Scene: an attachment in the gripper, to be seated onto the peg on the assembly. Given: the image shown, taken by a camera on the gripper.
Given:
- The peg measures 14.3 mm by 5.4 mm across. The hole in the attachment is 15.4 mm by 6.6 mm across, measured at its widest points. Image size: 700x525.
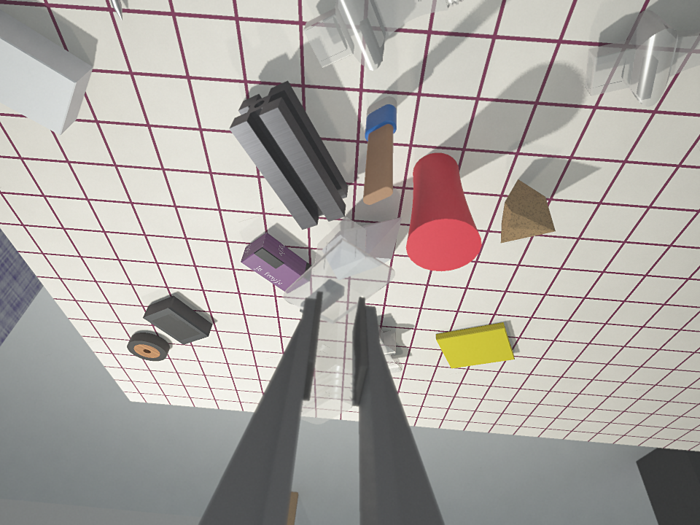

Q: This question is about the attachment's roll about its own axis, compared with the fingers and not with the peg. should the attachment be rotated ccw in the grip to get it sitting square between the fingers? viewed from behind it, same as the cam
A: yes
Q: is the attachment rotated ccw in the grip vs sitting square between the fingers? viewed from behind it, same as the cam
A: no
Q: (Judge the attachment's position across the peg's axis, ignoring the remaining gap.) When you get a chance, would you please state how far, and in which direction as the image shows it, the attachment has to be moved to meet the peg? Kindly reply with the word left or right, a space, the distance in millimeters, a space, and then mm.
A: right 13.6 mm
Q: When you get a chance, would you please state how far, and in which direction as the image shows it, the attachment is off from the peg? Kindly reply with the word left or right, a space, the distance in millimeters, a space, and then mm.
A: left 13.6 mm
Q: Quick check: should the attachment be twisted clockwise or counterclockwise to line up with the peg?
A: clockwise
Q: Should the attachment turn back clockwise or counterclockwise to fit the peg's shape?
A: clockwise
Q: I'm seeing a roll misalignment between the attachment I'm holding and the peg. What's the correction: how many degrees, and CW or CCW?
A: 19° CW
